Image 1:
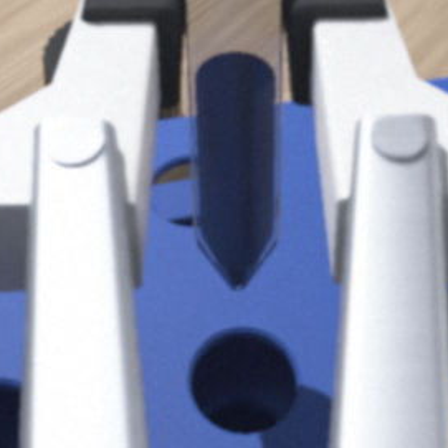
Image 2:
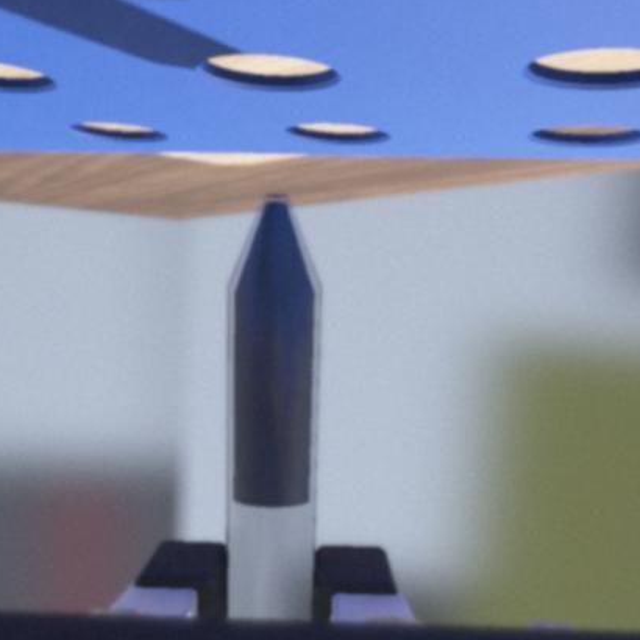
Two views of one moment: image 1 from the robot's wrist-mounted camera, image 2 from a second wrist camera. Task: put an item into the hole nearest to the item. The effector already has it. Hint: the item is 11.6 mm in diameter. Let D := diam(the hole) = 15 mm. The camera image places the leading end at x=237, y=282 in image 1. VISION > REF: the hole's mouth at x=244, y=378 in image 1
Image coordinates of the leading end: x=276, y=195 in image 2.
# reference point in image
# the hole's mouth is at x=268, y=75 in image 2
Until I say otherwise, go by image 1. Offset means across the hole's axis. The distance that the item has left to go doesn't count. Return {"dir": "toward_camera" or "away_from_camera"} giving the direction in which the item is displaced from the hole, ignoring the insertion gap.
{"dir": "away_from_camera"}

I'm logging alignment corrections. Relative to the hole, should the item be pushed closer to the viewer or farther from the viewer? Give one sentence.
It should be pushed closer to the viewer.

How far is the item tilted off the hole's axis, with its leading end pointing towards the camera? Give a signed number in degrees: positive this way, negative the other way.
0
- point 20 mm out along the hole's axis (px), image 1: x=250, y=280
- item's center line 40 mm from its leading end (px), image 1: x=235, y=57
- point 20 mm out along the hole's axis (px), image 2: x=258, y=266
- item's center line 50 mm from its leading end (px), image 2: x=269, y=596
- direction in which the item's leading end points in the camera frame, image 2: [0.01, -0.97, -0.24]
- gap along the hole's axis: 11.6 mm
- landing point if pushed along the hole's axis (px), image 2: x=282, y=89
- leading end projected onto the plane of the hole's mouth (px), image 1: x=234, y=336

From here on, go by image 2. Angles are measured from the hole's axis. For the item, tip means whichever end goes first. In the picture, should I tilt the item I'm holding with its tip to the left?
No

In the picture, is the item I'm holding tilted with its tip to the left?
Yes

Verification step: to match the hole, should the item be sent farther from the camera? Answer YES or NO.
NO

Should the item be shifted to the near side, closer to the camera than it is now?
Yes
